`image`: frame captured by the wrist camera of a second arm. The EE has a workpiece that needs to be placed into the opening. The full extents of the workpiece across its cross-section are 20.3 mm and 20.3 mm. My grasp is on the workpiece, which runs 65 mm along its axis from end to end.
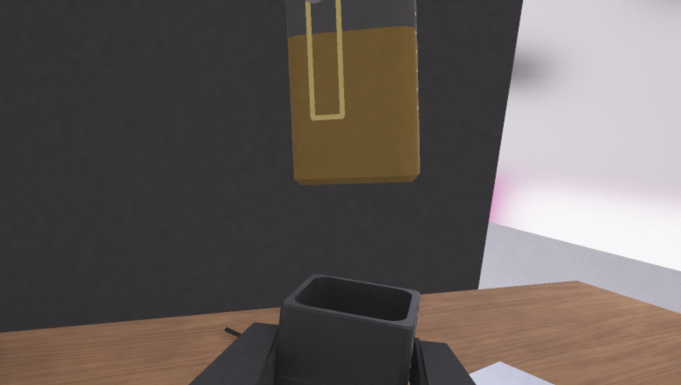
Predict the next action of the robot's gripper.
Swing the workpiece's tail end 9° right, pivoting on its bottom. Twist it 2° clockwise, as seen from its tail end. Move the workpiece 2 mm right and 10 mm away from the camera. Then push it straight in.

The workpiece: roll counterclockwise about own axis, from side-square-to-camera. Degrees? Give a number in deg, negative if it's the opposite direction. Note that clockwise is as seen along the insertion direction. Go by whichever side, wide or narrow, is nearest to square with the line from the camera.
-7

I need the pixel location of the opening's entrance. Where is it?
x=356, y=296

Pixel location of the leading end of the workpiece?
x=360, y=180

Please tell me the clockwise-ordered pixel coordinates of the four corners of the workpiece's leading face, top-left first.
x=297, y=185, x=320, y=179, x=414, y=176, x=412, y=181

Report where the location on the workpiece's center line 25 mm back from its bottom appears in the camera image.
x=355, y=34

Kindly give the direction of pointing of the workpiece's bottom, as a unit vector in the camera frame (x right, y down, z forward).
[0.04, 0.99, 0.10]

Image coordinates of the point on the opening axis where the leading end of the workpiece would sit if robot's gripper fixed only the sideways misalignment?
x=370, y=177

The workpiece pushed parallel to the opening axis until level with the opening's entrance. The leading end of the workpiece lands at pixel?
x=345, y=311
